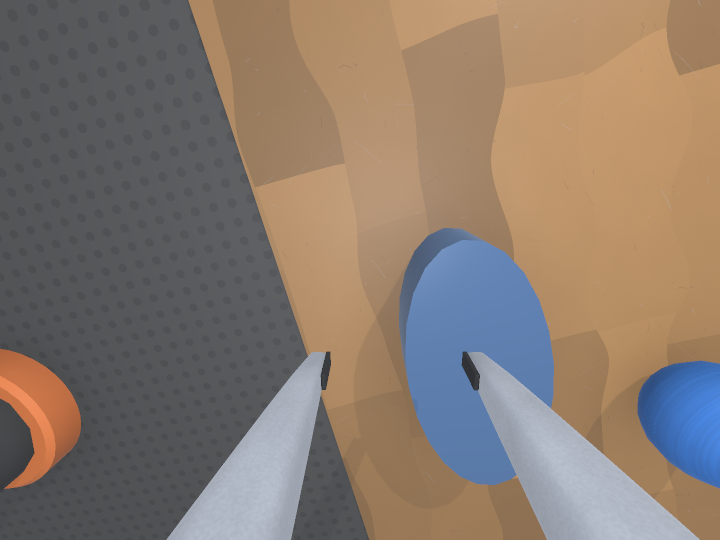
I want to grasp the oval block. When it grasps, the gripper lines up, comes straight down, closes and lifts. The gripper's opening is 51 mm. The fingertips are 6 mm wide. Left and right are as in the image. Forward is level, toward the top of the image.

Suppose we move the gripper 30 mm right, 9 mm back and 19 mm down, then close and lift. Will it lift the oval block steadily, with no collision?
No

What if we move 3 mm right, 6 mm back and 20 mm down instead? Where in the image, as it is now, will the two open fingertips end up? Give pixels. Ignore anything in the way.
(341, 346) and (454, 346)

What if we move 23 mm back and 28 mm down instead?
(338, 368) and (442, 369)
